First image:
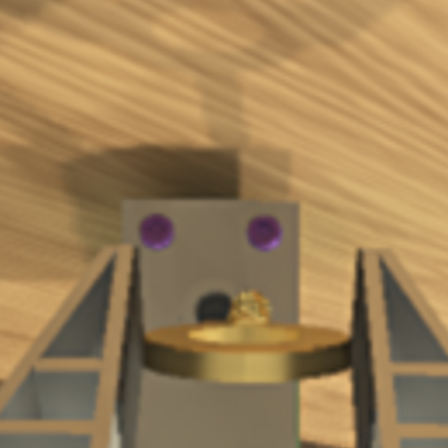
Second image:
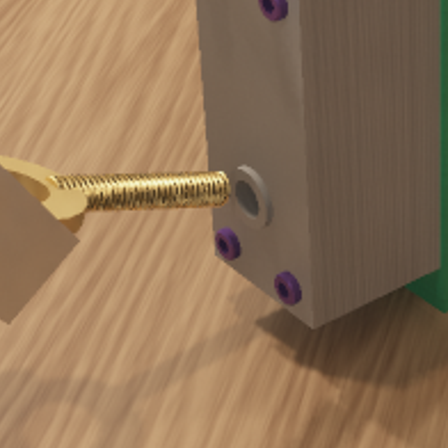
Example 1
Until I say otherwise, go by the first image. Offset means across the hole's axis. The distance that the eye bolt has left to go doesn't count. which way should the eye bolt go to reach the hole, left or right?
left
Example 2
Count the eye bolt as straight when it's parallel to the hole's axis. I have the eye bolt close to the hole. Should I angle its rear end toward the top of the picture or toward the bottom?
Top
